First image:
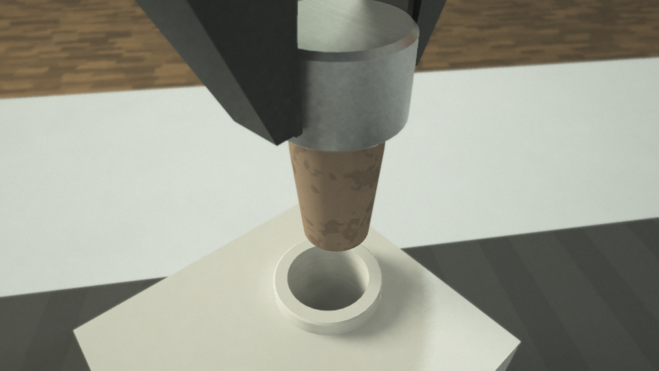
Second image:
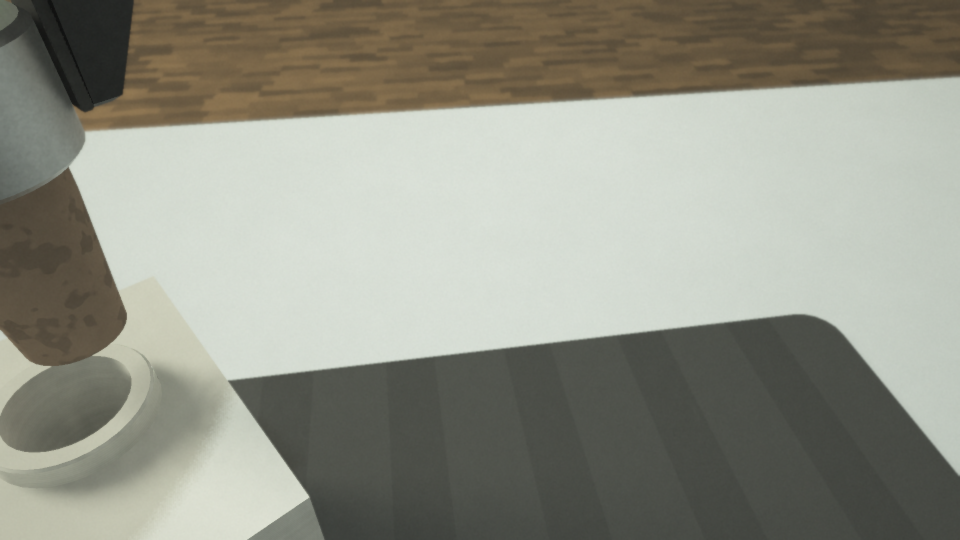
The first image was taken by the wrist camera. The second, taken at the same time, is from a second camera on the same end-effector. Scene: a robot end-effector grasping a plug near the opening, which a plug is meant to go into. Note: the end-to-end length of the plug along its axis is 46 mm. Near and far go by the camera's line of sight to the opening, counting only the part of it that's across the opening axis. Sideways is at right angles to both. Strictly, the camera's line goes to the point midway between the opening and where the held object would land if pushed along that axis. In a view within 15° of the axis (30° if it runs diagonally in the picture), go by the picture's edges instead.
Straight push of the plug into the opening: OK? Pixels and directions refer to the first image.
Not yet. Move the plug 1.9 mm to the left and 6.7 mm nearer to the camera. Then slide it straight in.
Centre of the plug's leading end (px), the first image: (336, 226)
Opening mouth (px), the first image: (328, 275)
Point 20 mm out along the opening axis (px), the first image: (327, 212)
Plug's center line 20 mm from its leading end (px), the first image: (336, 155)
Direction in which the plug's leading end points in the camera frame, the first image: [0.01, 0.76, 0.65]
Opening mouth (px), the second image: (67, 400)
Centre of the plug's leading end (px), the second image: (75, 330)
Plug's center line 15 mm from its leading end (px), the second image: (29, 255)
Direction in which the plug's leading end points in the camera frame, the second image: [0.01, 0.76, 0.65]
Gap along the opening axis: 9.0 mm
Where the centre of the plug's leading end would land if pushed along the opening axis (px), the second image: (99, 368)
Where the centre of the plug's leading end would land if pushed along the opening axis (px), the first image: (336, 252)
